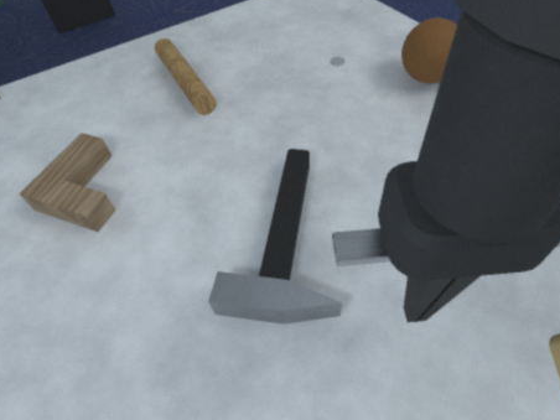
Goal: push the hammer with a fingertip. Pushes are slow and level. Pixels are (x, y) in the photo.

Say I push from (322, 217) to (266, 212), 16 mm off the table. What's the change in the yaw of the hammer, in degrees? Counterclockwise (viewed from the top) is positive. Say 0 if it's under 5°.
24
